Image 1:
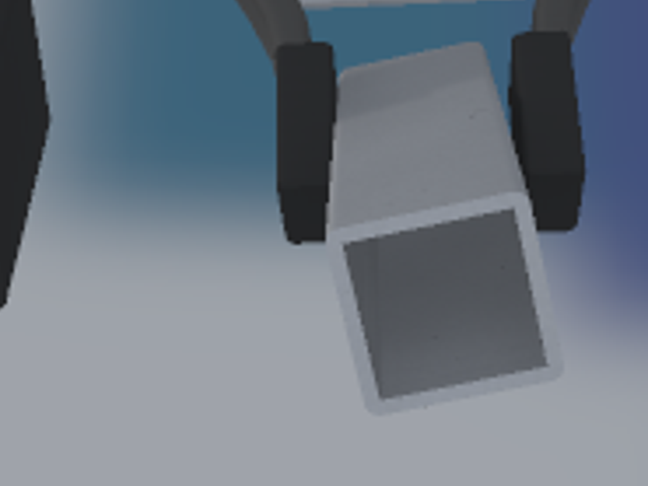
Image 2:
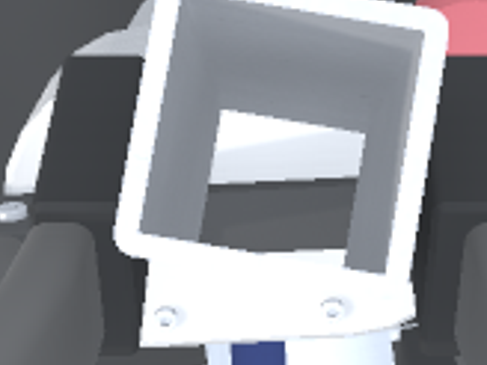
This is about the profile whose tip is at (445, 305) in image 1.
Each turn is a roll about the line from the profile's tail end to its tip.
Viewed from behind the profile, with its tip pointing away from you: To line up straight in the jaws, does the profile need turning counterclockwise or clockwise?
counterclockwise
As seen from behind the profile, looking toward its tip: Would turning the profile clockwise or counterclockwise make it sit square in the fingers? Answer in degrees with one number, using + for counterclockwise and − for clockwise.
9.7
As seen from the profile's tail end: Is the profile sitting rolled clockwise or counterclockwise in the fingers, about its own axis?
clockwise
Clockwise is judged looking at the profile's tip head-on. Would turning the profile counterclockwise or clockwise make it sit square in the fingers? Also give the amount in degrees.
clockwise, 9.7 degrees
